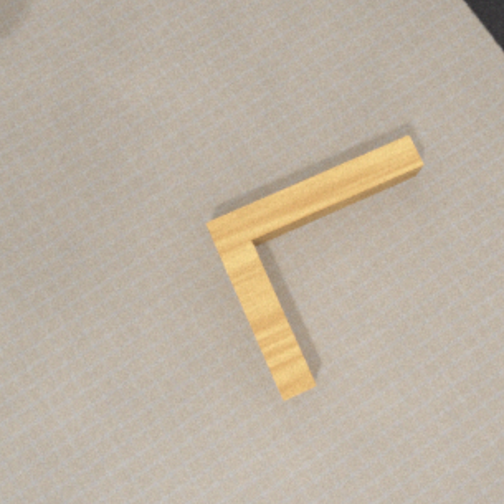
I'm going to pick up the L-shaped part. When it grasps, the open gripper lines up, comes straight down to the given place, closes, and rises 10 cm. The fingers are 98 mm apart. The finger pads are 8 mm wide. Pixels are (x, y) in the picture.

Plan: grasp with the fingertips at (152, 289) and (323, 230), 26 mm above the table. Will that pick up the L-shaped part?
No
